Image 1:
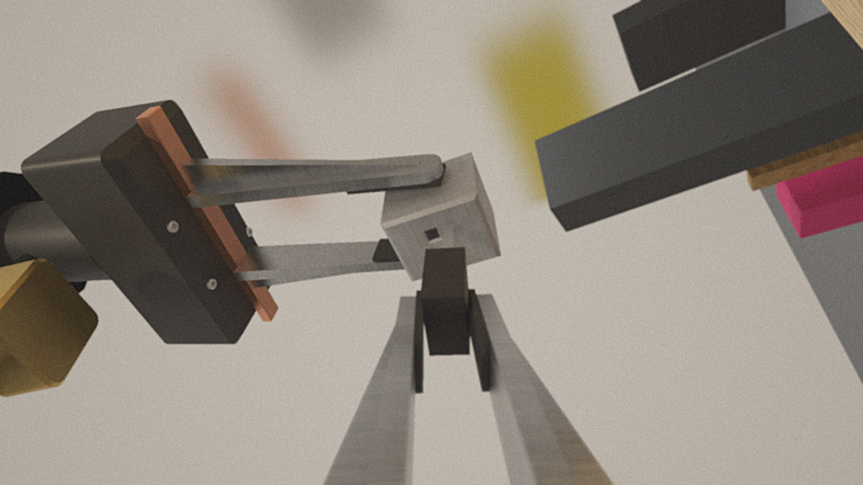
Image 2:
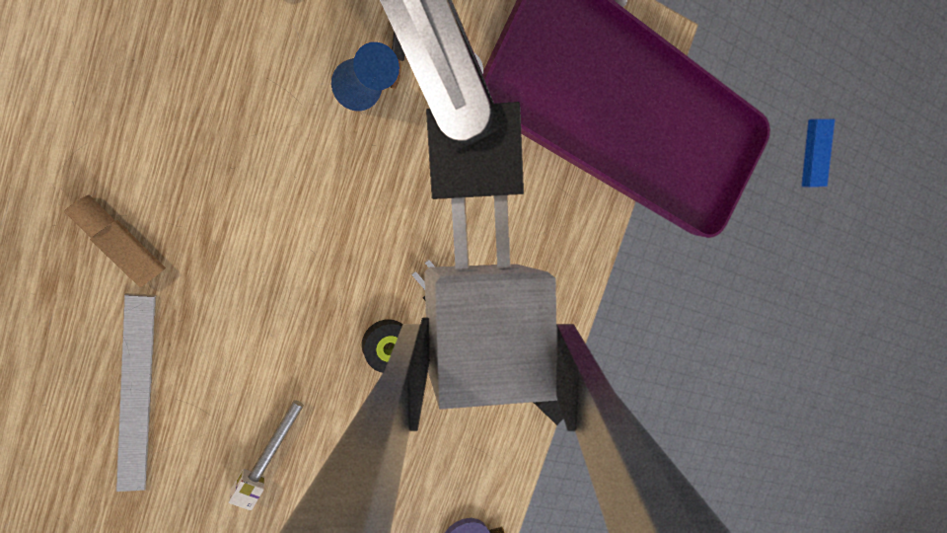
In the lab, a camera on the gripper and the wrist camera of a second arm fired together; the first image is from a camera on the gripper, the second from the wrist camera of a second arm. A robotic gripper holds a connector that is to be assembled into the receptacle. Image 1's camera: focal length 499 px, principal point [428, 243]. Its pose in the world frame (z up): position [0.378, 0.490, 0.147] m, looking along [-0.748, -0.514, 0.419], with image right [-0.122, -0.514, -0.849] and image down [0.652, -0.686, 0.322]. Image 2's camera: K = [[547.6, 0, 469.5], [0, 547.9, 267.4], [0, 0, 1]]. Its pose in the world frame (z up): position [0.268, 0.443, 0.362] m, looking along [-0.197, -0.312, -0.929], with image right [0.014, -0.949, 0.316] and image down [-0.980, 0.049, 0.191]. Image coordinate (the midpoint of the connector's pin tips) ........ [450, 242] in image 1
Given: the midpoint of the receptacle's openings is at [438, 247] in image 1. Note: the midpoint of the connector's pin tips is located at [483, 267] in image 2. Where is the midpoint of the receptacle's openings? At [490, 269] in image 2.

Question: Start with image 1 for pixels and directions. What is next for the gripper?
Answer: Tilt the connector's back end 3° to the right, pivoting on its tip. Roll it 15° anticlockwise, as seen from its back end. Move the connector 4.6 mm to the left and 2.7 mm further from the camera. Then guide it straight in.
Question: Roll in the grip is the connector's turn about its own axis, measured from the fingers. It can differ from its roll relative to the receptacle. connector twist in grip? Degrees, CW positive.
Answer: -5°
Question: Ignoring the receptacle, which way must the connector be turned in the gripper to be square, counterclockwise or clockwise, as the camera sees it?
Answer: It must be turned clockwise in the gripper.
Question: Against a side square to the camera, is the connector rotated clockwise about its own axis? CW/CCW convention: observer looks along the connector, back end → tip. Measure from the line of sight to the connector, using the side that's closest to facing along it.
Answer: no
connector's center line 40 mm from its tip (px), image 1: [446, 318]
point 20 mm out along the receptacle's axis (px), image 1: [438, 282]
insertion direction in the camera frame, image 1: [0.01, -0.60, 0.80]
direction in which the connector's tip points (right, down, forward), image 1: [0.07, -0.59, 0.80]
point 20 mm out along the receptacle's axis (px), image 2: [488, 197]
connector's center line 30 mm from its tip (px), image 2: [477, 160]
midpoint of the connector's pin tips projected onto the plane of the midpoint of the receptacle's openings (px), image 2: [483, 268]
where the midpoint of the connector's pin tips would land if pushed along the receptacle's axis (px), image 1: [450, 241]
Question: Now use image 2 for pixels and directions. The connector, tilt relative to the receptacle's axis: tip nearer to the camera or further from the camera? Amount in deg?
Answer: further, 3°
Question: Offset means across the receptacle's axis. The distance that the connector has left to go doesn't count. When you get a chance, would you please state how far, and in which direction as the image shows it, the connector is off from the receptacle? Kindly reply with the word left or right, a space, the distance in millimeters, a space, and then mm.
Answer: left 2.0 mm
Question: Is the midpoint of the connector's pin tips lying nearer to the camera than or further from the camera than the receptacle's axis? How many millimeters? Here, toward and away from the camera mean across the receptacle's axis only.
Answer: further, 4.9 mm
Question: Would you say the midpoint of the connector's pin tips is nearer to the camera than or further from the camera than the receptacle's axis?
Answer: further
